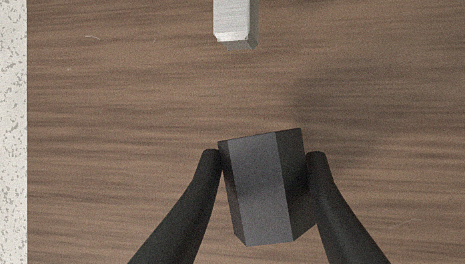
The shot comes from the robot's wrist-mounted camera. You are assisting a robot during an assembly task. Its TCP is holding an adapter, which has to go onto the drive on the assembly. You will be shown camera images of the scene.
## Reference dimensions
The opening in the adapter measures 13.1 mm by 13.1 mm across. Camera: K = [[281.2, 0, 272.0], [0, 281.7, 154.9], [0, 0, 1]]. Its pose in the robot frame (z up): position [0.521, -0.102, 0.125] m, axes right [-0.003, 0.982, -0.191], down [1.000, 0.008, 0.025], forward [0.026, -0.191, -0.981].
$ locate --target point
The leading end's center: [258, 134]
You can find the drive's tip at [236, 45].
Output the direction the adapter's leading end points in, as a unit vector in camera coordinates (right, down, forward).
[-0.17, -0.98, -0.09]

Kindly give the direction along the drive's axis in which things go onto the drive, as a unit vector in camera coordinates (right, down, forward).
[0.00, -1.00, -0.03]

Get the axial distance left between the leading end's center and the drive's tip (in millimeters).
31

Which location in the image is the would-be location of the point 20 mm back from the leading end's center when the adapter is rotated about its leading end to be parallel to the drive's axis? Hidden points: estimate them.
[257, 191]

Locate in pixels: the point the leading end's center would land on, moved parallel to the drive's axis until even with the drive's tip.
[258, 44]

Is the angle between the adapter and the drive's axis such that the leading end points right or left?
left

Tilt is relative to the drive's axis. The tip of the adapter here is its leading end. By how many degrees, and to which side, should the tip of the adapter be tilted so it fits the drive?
10.0° to the right

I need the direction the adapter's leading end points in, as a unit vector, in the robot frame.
[-0.98, -0.15, 0.09]

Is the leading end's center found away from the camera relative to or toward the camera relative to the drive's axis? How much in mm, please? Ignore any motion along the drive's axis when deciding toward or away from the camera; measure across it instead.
1 mm toward

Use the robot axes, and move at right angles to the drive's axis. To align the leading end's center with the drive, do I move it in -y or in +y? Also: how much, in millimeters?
7 mm -y

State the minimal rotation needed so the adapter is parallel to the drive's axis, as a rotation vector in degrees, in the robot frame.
[0, -5, -9]

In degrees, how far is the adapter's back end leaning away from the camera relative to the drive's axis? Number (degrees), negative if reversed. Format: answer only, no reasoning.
2.8

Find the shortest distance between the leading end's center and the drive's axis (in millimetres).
7
